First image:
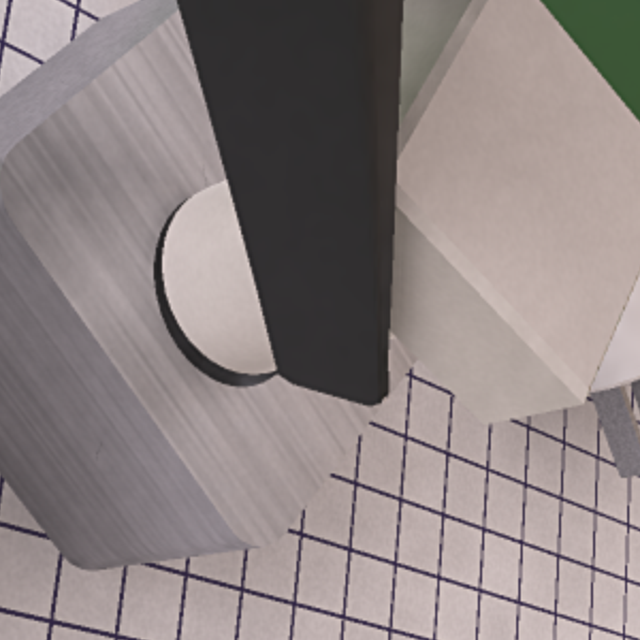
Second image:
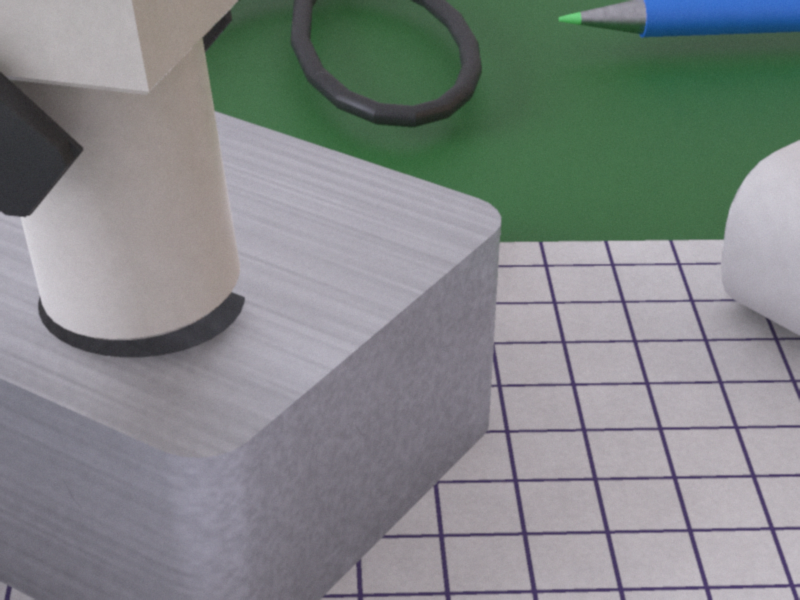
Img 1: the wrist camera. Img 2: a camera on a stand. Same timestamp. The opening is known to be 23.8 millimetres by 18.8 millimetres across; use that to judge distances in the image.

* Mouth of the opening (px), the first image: (231, 288)
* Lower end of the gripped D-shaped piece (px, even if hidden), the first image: (239, 280)
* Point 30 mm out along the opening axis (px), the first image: (419, 235)
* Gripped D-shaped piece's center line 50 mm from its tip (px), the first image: (544, 175)
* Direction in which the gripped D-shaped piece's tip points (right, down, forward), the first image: [-0.69, 0.16, 0.71]
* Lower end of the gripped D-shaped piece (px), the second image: (142, 284)
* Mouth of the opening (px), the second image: (142, 298)
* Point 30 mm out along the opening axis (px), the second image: (124, 61)
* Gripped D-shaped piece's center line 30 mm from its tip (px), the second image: (93, 52)
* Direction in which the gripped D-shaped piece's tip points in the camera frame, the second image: [0.08, 0.81, 0.57]
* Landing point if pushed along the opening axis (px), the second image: (142, 294)
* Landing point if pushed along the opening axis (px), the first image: (232, 282)
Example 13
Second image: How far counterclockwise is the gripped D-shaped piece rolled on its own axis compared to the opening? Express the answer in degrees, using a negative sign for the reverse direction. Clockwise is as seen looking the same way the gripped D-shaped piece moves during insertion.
12.0
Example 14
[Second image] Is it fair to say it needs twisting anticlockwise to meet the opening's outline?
No
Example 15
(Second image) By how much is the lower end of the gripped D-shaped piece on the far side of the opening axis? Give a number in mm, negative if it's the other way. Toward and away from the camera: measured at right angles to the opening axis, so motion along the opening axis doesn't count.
0.8
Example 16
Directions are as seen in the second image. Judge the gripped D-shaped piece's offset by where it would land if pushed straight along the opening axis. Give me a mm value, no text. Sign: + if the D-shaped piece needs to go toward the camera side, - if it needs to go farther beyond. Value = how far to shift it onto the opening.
0.8
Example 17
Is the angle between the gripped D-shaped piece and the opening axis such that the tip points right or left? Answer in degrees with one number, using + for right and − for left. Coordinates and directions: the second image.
6.1
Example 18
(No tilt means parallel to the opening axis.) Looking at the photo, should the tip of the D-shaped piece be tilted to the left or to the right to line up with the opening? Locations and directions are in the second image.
To the left.
